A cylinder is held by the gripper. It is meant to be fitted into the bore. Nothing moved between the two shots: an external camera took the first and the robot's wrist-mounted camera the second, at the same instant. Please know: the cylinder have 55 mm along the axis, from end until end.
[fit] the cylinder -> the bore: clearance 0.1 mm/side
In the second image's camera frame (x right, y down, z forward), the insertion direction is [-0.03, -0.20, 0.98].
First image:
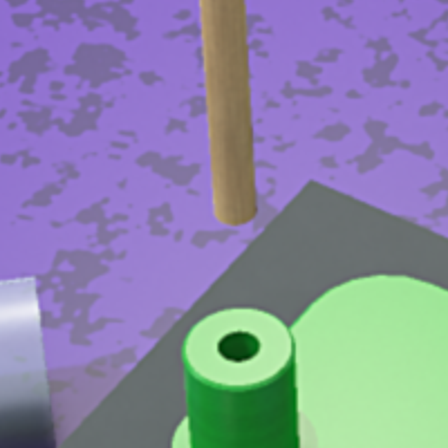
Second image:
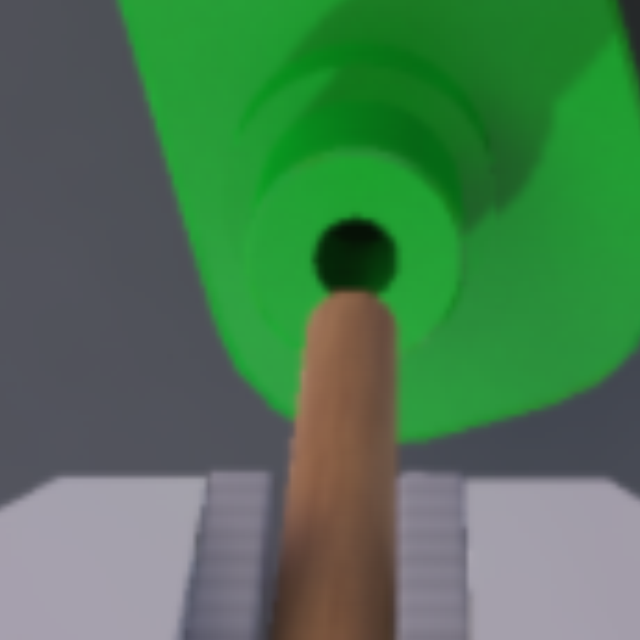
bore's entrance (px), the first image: (238, 346)
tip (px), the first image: (235, 210)
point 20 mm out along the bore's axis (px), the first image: (230, 209)
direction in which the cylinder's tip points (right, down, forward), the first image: [0.01, 0.75, 0.66]
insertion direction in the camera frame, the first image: [0.01, 0.75, 0.66]
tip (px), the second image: (352, 335)
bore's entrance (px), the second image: (355, 259)
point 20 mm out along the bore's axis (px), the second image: (349, 350)
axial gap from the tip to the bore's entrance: 19.5 mm
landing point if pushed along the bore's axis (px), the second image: (358, 249)
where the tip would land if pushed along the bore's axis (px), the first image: (243, 344)
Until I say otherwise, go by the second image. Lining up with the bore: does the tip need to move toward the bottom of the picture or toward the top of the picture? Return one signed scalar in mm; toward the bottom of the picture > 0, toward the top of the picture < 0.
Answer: 0.6
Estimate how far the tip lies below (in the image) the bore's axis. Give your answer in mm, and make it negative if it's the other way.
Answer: -0.6
